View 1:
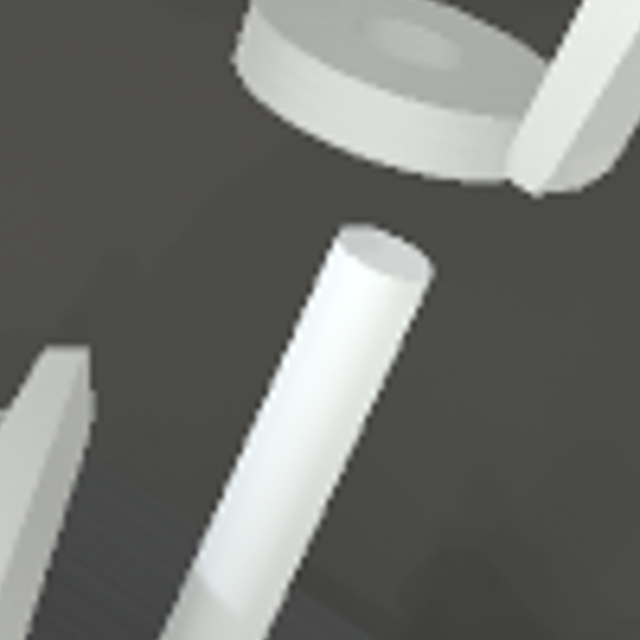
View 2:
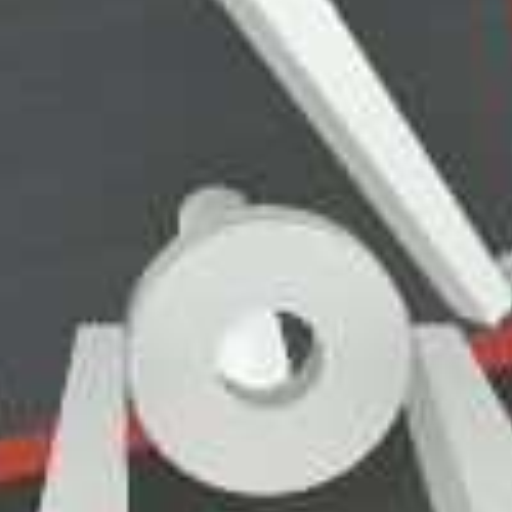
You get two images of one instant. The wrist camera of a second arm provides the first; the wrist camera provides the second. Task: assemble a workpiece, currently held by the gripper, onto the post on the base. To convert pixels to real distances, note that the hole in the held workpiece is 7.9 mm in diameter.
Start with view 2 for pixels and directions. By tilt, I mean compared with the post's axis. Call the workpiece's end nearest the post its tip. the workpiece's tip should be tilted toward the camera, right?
yes

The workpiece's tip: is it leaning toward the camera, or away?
away

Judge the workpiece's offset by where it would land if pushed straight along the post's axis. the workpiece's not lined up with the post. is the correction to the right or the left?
to the left

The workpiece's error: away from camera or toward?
Toward the camera.

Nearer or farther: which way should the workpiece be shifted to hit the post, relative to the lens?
Farther

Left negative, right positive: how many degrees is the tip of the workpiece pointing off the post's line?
-4°
